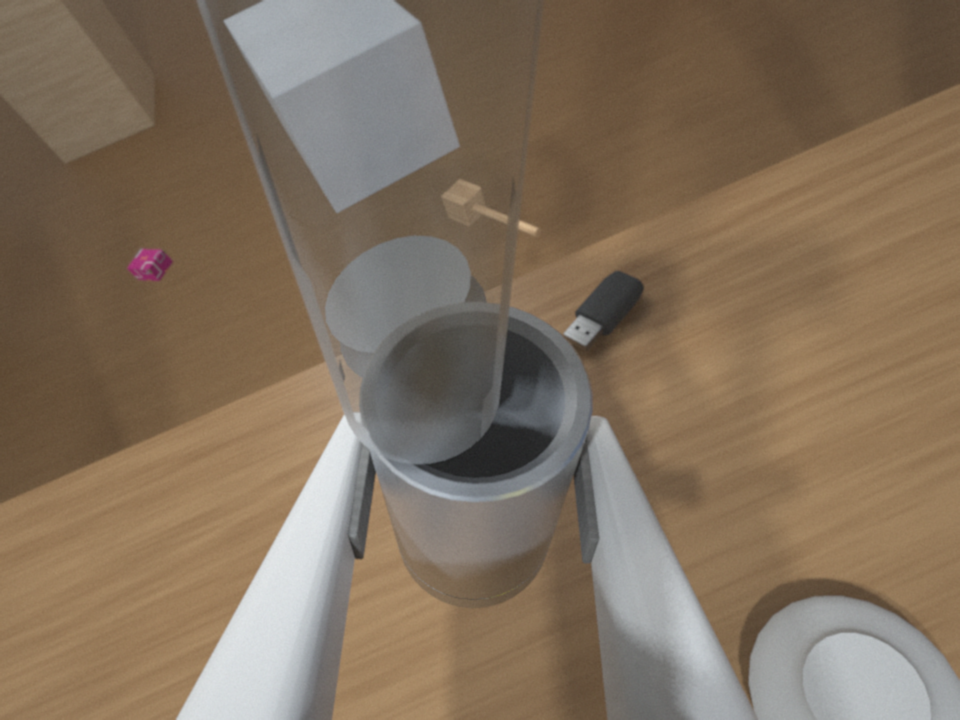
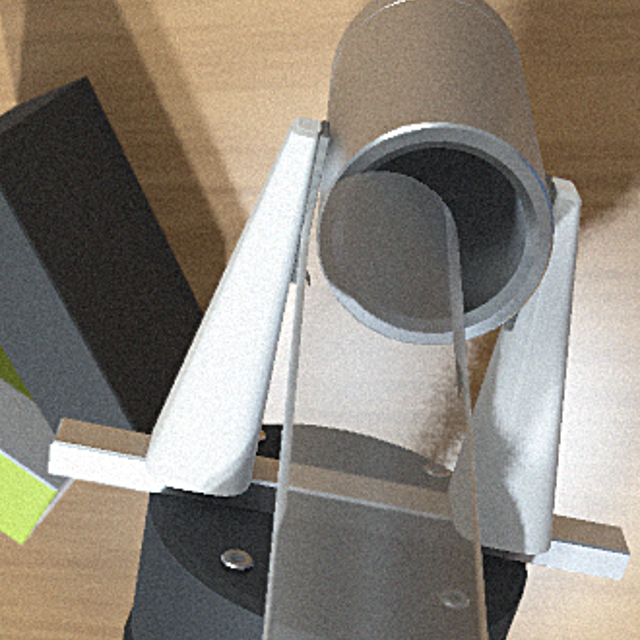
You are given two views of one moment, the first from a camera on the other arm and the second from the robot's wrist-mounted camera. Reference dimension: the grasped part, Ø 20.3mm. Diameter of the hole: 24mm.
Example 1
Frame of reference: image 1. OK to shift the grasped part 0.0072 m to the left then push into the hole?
Not yet. That move goes the wrong way. Swing the grasped part's back end 3° further from the camera, pivoting on its leading end. Shift the grasped part 0.0072 m to the right. Then slide it straight in.
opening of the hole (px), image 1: x=476, y=389
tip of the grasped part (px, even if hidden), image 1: x=421, y=394
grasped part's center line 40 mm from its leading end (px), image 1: x=393, y=141
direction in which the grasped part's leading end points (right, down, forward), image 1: [-0.03, 0.53, 0.85]
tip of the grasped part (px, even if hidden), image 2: x=379, y=241
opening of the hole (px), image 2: x=434, y=243
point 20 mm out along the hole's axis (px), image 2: x=439, y=323
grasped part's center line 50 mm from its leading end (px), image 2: x=376, y=500
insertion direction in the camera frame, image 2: [0.01, -0.70, 0.71]
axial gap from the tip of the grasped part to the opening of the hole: 0.0006 m
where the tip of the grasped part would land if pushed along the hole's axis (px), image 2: x=379, y=239
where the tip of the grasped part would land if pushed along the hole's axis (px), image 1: x=422, y=396
